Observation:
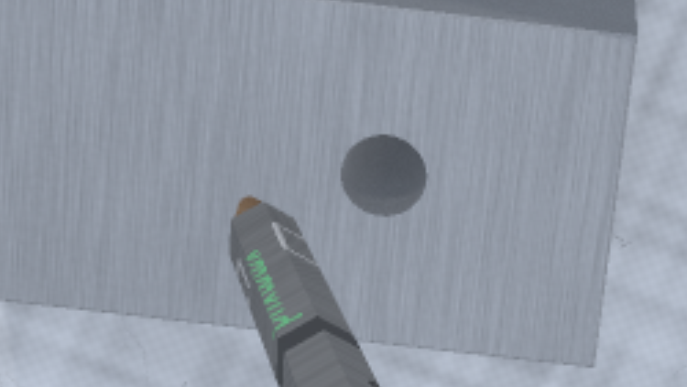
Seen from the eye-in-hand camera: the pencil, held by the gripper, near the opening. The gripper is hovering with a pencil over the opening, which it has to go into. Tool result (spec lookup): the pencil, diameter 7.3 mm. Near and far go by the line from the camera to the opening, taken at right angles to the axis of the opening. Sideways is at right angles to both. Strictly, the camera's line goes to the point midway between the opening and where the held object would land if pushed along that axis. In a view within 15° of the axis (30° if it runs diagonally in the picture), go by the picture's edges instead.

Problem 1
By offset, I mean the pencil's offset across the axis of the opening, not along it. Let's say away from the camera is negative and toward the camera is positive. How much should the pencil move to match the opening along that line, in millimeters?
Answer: +8.5 mm
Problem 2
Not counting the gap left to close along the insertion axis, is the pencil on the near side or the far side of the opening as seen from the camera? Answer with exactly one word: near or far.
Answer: far
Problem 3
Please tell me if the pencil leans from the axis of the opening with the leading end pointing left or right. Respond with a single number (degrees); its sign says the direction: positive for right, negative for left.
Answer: -15
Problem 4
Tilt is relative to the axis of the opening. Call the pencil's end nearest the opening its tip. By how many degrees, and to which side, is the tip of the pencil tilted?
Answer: 15° to the left
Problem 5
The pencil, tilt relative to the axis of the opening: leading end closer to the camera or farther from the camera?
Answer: Farther
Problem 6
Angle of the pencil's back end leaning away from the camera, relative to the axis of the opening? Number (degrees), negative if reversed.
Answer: -10
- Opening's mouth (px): [383, 175]
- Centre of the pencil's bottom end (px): [244, 196]
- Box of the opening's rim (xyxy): [340, 134, 426, 216]
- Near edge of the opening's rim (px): [400, 138]
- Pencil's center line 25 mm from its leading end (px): [276, 268]
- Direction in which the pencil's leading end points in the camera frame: [-0.30, -0.17, 0.94]
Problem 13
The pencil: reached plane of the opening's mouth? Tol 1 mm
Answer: Yes
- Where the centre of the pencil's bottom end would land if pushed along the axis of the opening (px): [244, 195]
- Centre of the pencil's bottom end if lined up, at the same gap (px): [383, 176]
